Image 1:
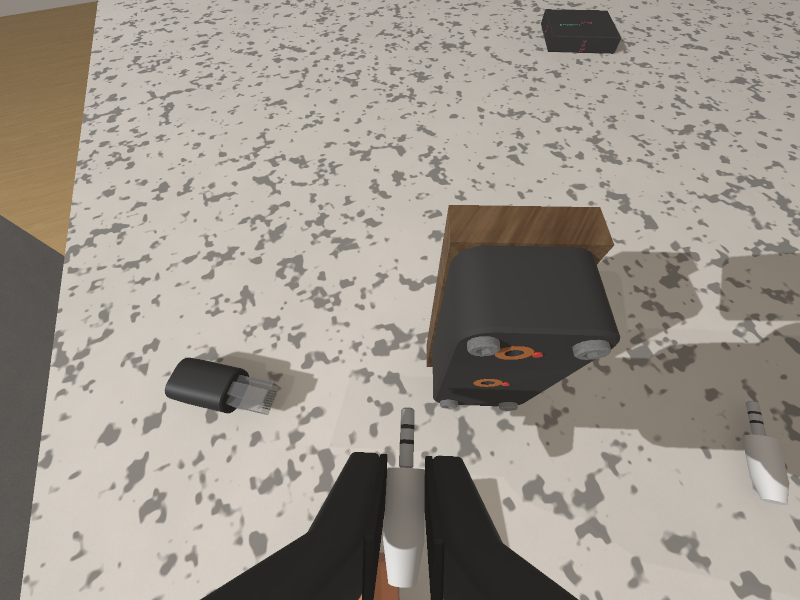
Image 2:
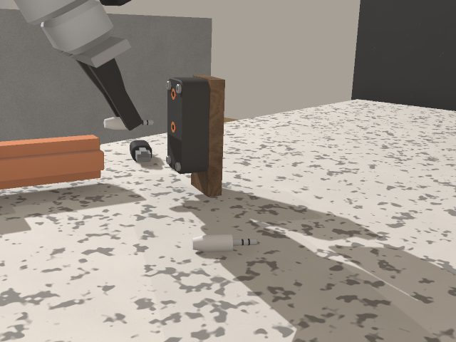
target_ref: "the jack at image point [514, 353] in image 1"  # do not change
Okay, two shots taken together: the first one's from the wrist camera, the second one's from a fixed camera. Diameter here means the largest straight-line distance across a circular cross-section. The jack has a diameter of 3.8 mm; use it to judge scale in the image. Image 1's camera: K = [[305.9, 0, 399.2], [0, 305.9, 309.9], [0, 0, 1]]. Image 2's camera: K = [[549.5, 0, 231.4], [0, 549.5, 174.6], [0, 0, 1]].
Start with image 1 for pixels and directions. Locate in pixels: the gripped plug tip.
(407, 408)

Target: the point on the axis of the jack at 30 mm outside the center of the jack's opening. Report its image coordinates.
(539, 532)

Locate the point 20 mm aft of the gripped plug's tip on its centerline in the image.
(405, 498)

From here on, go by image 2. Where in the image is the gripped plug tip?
(153, 122)

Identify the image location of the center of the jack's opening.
(173, 94)

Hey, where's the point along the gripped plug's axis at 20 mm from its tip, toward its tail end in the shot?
(125, 123)

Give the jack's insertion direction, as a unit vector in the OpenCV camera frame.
[0.90, -0.08, 0.42]

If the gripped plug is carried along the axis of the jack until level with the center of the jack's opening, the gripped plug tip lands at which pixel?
(163, 122)

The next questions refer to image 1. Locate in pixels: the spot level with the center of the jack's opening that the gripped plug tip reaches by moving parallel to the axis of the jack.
(408, 380)

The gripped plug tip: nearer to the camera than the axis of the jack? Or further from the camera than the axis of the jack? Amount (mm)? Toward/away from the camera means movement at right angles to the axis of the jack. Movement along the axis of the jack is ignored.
19 mm further

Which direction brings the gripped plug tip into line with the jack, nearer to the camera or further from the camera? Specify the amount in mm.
19 mm nearer

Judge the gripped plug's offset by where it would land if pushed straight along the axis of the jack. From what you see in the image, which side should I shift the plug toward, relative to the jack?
The right

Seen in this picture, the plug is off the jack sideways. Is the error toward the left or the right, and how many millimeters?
Toward the left, 25 mm

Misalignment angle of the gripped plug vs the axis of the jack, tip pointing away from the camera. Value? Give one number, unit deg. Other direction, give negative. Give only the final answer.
1

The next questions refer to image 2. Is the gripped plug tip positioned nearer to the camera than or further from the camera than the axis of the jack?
Further

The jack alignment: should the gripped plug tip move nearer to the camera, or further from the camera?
Nearer
